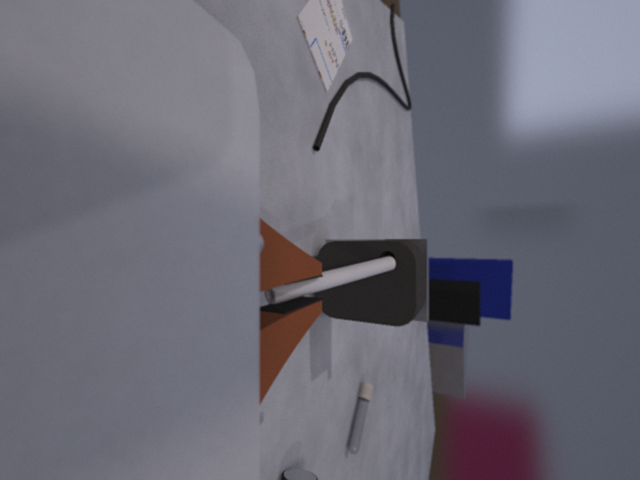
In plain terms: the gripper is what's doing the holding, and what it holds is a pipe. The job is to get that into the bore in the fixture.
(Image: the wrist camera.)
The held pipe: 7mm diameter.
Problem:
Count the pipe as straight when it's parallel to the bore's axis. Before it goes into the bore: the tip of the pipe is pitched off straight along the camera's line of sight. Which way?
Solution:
Toward the lens
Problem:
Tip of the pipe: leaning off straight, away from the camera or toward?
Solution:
Toward
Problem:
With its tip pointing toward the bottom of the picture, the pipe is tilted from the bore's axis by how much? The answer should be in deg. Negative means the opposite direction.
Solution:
-1
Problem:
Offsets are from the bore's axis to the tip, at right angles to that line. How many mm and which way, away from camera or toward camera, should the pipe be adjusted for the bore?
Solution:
1.1 mm away from the camera.
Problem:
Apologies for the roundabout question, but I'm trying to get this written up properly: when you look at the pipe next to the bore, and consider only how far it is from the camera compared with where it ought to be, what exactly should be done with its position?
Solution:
Move it farther from the camera
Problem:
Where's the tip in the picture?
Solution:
(389, 263)
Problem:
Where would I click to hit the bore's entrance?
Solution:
(387, 258)
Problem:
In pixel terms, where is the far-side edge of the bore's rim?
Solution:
(379, 260)
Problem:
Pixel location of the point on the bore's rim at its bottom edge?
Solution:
(389, 266)
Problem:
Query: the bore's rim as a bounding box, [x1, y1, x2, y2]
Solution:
[379, 250, 395, 266]
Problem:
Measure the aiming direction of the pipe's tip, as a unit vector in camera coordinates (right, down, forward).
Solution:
[0.74, -0.11, 0.67]
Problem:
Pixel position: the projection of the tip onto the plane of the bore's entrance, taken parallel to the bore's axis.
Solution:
(390, 263)
